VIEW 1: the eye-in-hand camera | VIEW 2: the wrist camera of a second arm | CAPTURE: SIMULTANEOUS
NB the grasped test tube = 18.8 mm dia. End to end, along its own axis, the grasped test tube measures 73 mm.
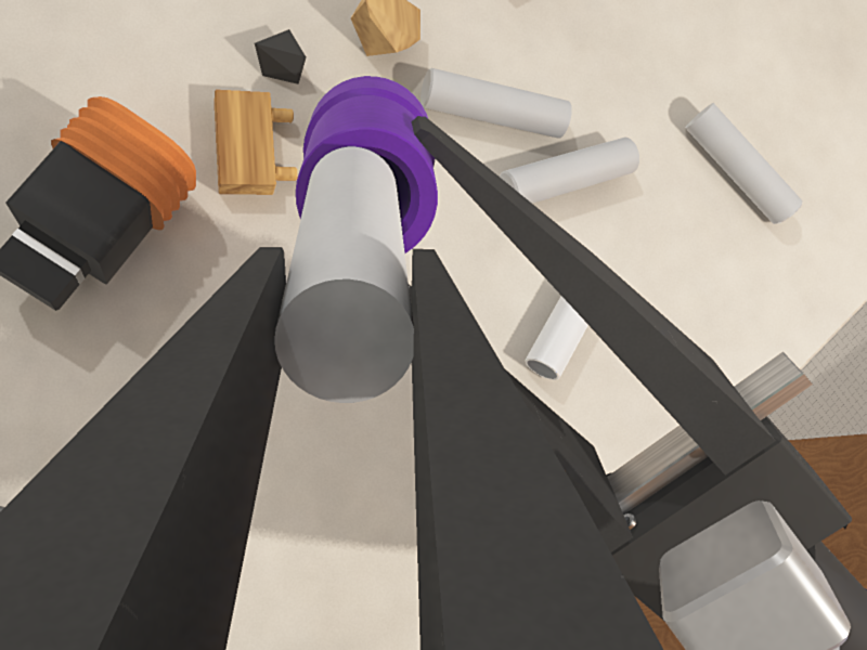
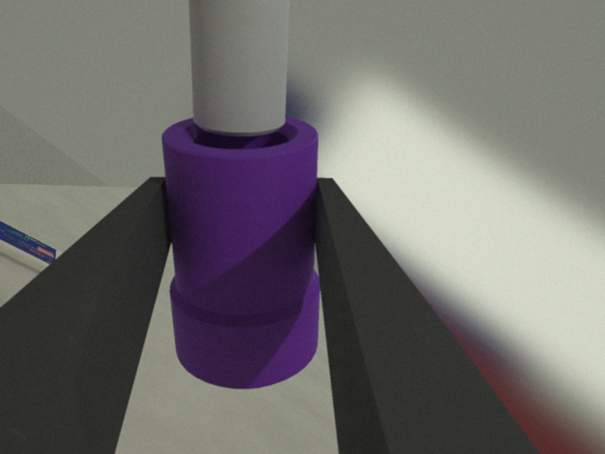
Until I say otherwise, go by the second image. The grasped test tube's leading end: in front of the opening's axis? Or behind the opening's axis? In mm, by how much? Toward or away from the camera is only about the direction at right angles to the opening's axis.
4 mm behind
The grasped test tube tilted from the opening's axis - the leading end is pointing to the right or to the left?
left
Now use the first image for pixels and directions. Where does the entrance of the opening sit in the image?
(367, 198)
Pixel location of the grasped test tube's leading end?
(352, 188)
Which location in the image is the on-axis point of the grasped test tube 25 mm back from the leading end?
(351, 226)
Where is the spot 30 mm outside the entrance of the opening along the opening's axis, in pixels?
(364, 250)
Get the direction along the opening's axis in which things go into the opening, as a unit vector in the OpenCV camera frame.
[-0.06, -0.46, 0.88]
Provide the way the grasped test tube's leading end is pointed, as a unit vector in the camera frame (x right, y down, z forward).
[-0.08, -0.44, 0.89]
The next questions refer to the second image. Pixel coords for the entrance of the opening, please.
(241, 131)
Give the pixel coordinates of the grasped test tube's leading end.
(239, 124)
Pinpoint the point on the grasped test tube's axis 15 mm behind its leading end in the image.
(239, 49)
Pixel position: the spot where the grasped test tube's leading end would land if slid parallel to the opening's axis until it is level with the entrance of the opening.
(239, 126)
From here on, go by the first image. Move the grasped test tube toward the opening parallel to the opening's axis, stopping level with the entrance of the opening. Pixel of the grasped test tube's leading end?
(353, 188)
